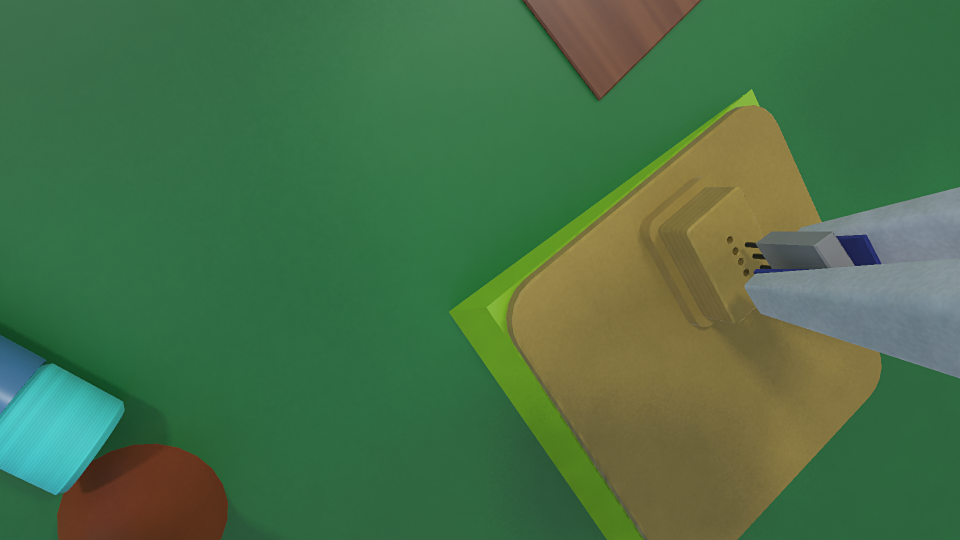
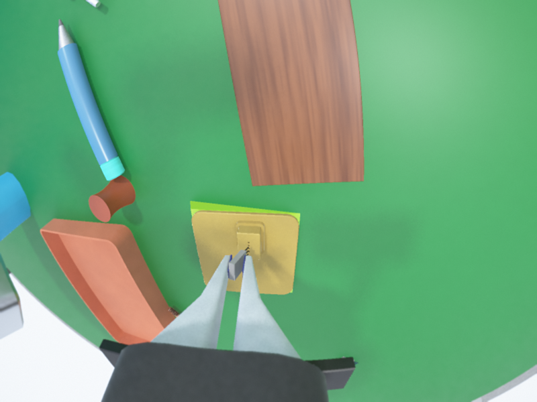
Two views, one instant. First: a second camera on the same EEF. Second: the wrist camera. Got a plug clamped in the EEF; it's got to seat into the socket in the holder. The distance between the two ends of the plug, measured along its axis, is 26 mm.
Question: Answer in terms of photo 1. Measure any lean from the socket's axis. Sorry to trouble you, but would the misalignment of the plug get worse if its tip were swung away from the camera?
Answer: Yes
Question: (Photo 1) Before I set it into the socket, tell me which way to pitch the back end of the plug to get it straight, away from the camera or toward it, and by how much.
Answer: Away from the camera by 19°
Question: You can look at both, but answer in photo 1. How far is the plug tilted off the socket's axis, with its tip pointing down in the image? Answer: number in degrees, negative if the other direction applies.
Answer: 1
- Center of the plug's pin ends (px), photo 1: (758, 261)
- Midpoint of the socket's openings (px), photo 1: (738, 256)
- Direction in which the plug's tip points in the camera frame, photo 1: [-0.08, -0.06, 0.99]
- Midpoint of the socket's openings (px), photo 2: (248, 247)
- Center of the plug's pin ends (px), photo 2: (248, 252)
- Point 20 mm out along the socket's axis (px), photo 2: (244, 268)
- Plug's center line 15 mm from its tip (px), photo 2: (239, 263)
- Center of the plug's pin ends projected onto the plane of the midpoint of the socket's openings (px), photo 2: (249, 248)
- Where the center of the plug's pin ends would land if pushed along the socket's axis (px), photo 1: (740, 259)
